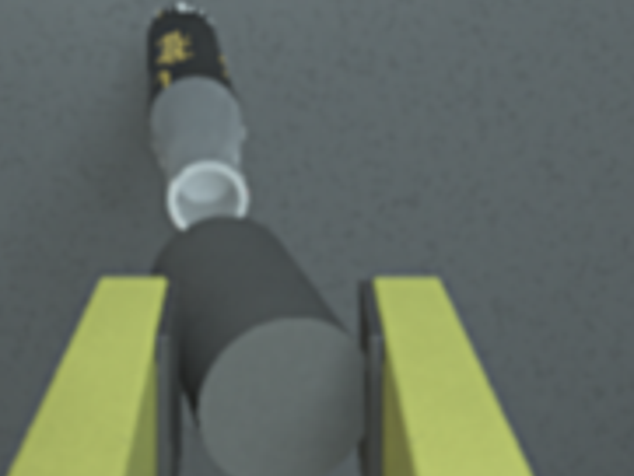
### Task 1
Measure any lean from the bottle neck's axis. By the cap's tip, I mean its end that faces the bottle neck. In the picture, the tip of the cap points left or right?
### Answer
left
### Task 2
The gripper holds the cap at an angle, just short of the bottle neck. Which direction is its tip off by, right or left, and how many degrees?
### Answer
Left, 8 degrees
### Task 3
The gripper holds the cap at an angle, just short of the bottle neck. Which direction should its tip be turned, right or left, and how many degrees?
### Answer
Right, 8 degrees
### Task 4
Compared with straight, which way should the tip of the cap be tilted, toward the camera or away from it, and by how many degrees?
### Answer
Away from the camera, 2°
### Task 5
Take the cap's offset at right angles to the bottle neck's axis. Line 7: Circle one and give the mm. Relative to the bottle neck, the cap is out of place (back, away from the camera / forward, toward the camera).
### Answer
Back, away from the camera, 2 mm
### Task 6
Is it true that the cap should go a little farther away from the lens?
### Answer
No
